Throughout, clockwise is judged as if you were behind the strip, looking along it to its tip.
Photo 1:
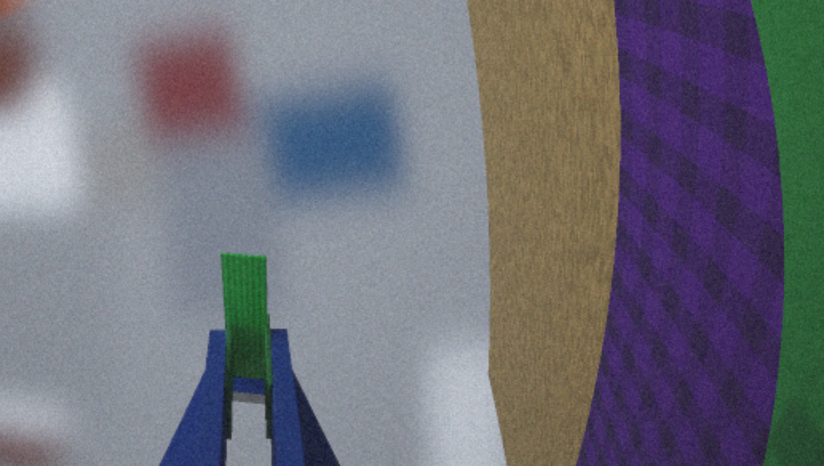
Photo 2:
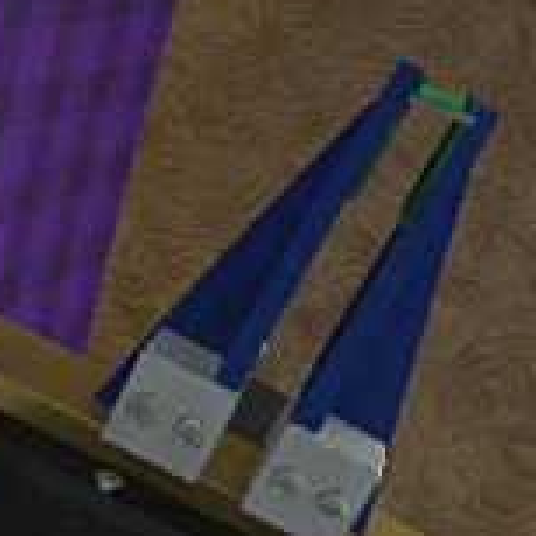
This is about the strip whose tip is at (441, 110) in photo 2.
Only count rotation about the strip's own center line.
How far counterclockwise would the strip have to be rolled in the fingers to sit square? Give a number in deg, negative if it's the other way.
10
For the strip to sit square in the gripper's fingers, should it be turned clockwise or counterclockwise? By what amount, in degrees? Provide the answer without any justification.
10 degrees counterclockwise
